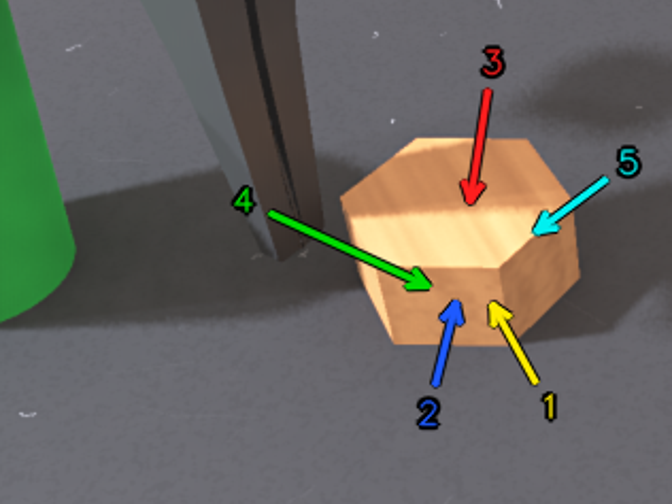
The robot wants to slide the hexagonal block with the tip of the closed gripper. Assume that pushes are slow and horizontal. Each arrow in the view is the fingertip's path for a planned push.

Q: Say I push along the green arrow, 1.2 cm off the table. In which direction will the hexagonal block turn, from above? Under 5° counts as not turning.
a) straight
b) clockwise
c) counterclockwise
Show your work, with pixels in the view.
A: The push goes from (271, 213) to (426, 285).
In the view, it goes mostly right.
The center of mass is at (462, 238).
The push's line passes below the center of mass.
Pushing right, below the center of mass, turns it counterclockwise.
Answer: c
